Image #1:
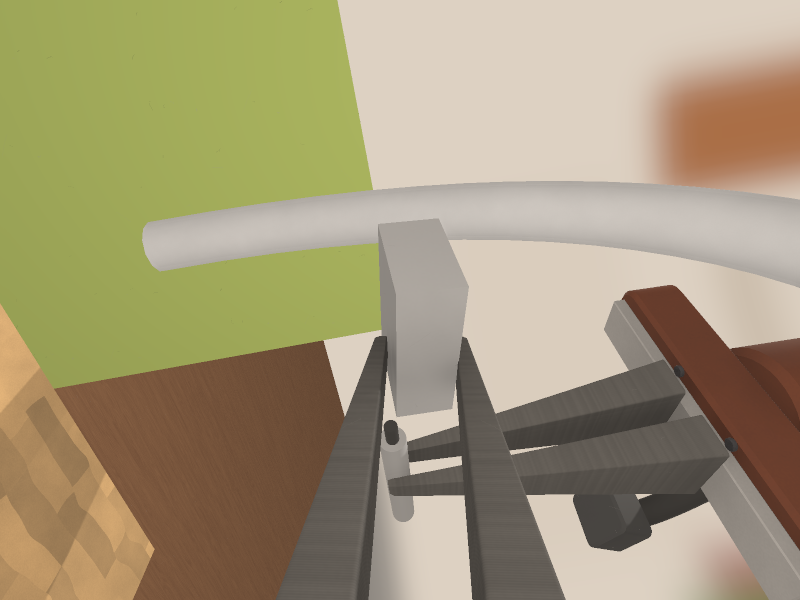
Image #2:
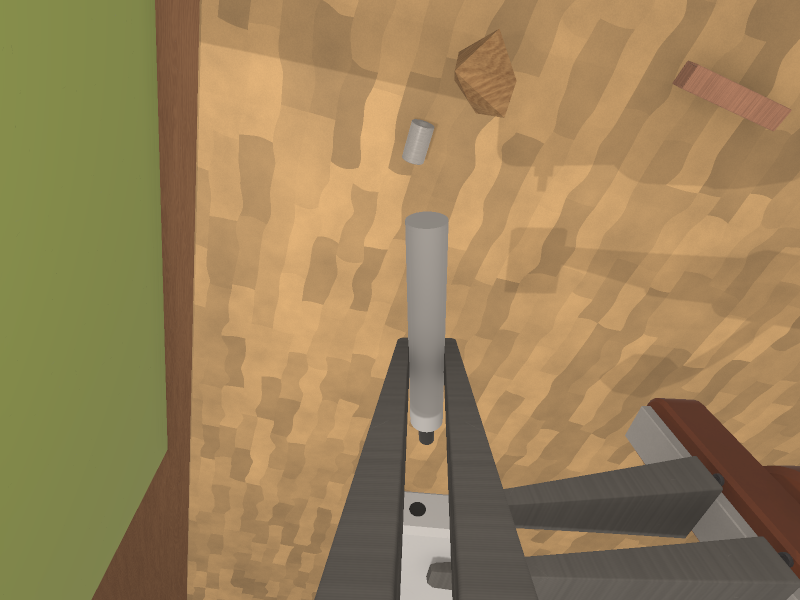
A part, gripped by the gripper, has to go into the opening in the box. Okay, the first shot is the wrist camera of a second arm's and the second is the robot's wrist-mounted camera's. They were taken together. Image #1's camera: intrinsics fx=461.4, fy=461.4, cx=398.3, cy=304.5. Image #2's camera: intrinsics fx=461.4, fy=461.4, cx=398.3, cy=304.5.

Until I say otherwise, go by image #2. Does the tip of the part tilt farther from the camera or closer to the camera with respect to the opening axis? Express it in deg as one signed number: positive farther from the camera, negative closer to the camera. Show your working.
Tip at (426, 439)
50 mm back along its center line: (426, 312)
If it were straight, that would be at (433, 305)
The difference has a component of 6.9 px closer to the camera
At about 1.85 px/mm, that's 6.9 / 1.85 = 3.7 mm
Its rear end leans asin(3.7 / 50) = 4° that way, so its tip points farther from the camera
Answer: 4
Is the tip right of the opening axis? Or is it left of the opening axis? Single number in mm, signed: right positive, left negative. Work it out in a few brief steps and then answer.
Tip at (426, 439), opening at (417, 509)
Gap along the axis ≈ 24.4 mm
Pushed straight in, it lands at (423, 489)
Its miss has a component of 5.3 px right
Scale that way ≈ 2.91 px/mm
Offset = 5.3 / 2.91 = 1.8 mm
Answer: 1.8
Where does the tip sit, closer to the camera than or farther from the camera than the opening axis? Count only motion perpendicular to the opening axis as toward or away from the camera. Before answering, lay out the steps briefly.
Image #2: tip at (426, 439), opening at (417, 509)
Image #1: tip at (390, 425), opening at (413, 374)
Let g be the gap along the axis, d the offset away from image #2's camera, and s the offset to the right in image #2
s ≈ 1.8 mm
In image #2 it looks 21.0 mm out along the axis: 0.6 g + 0.8 d - 0.01 s = 21.0
In image #1 it looks -7.4 mm across the axis (right is positive): -0.98 d + 0.21 s = -7.4
Solving: g = 24.4 mm, d = 7.9 mm
Answer: farther
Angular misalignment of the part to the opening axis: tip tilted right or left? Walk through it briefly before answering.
Tip at (426, 439)
50 mm back along its center line: (426, 312)
If it were straight, that would be at (433, 305)
The difference has a component of 6.3 px left
At about 3.73 px/mm, that's 6.3 / 3.73 = 1.7 mm
Its rear end leans asin(1.7 / 50) = 2° that way, so its tip points right
Answer: right
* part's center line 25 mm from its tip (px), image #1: (395, 459)
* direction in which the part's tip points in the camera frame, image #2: [0.03, 0.83, 0.55]
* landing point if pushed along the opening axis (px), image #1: (389, 382)
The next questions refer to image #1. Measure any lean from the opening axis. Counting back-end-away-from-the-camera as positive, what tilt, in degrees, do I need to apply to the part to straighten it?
-3 degrees
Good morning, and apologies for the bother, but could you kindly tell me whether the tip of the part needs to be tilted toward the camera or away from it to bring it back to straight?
Away
